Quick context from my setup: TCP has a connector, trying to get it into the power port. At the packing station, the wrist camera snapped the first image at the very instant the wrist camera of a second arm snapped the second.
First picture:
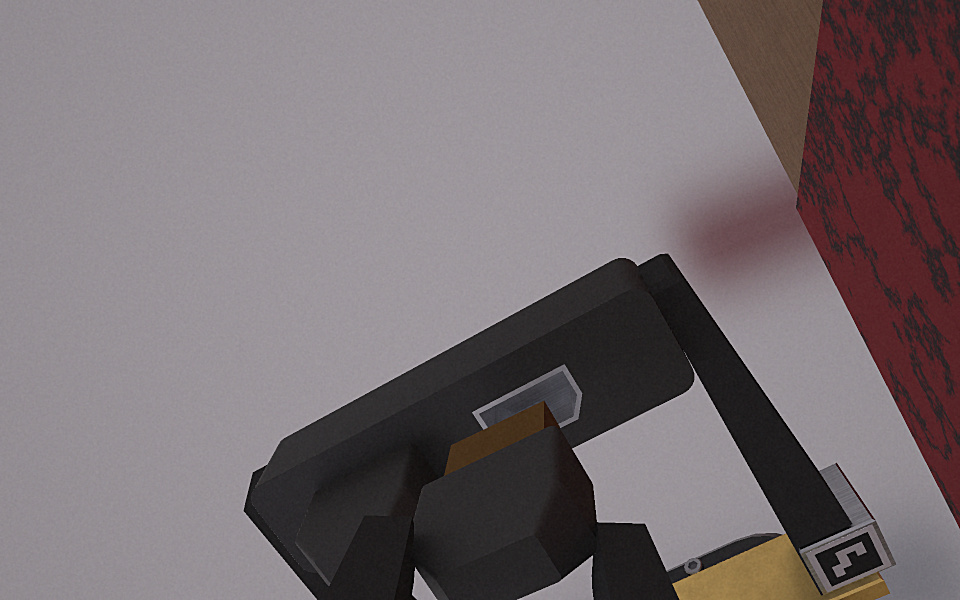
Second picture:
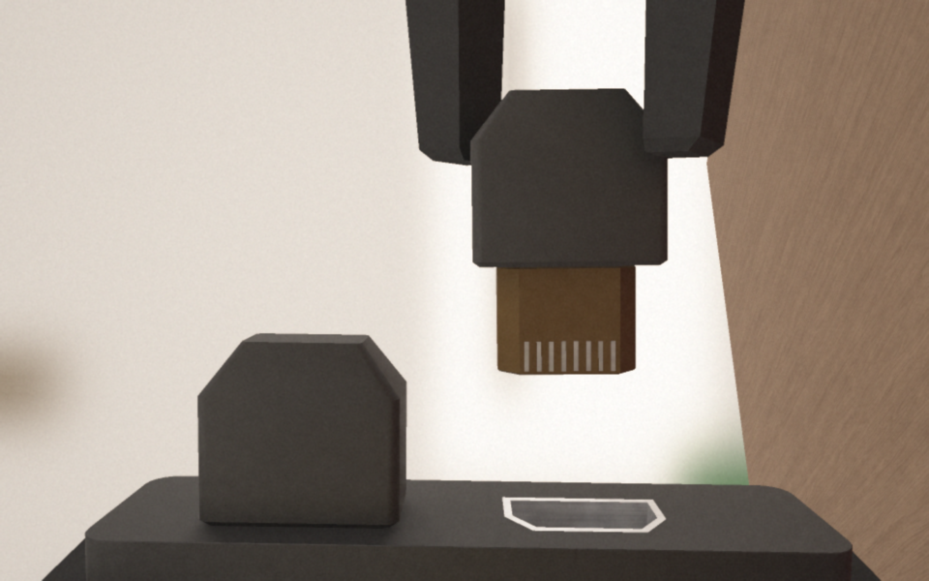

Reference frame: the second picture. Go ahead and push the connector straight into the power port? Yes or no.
No. Shift the connector 2.6 mm to the right and 4.1 mm toward the viewer. Then guide it straight in.

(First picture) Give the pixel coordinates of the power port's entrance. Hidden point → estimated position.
(532, 411)

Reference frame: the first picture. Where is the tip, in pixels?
(510, 443)

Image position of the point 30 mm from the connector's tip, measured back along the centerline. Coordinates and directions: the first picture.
(500, 560)

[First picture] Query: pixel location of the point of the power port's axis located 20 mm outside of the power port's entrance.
(535, 470)

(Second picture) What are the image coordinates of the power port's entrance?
(583, 514)

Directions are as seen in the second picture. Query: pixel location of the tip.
(566, 369)

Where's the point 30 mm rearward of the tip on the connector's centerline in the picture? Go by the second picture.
(564, 124)

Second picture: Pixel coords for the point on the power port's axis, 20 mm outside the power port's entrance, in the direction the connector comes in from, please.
(588, 348)

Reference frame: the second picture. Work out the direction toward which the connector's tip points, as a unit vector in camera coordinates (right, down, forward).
[0.01, 1.00, 0.05]

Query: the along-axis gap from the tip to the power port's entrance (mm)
16.6 mm

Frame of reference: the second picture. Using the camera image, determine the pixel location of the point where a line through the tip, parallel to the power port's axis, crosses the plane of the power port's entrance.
(562, 501)

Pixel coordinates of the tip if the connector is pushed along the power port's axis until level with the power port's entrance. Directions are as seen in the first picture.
(510, 397)

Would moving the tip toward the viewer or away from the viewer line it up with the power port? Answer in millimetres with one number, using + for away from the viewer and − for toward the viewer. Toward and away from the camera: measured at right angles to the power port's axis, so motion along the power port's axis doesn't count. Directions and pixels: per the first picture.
2.9

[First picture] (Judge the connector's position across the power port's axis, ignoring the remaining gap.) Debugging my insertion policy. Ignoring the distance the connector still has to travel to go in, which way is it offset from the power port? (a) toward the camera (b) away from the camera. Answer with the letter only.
a
